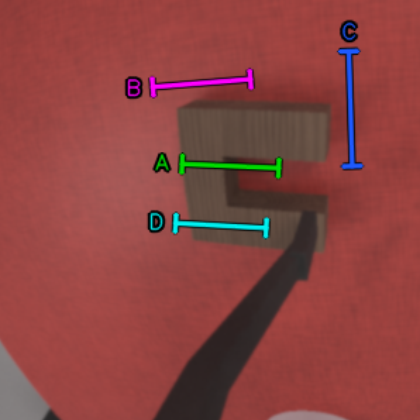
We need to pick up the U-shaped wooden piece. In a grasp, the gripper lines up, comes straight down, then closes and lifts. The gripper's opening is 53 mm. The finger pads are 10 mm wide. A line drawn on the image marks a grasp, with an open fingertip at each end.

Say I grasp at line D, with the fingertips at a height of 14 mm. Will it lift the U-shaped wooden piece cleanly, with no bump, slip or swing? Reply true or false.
false
